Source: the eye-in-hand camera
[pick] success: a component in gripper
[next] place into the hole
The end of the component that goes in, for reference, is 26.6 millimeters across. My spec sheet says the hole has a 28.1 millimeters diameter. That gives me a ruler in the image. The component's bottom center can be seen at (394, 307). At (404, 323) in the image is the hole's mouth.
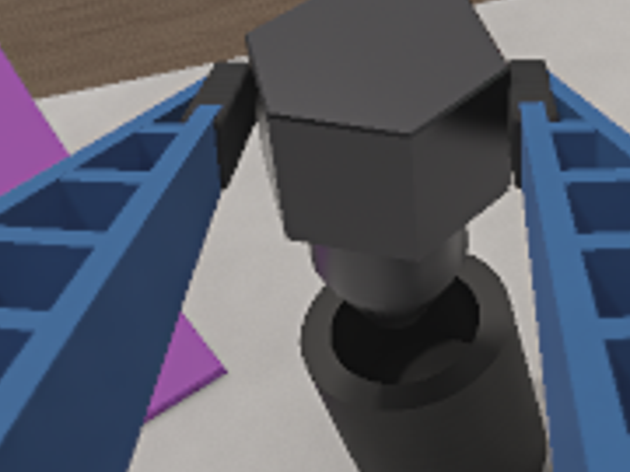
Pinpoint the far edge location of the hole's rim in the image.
(385, 272)
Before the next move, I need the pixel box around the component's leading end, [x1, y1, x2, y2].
[365, 286, 423, 328]
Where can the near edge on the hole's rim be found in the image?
(425, 378)
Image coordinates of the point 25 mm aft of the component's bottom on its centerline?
(385, 207)
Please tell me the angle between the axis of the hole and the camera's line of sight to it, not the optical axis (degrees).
41.1
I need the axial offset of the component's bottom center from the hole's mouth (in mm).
7
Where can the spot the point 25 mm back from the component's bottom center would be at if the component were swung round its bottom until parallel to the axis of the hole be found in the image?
(359, 211)
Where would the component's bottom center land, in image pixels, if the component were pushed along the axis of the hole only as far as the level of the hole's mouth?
(403, 332)
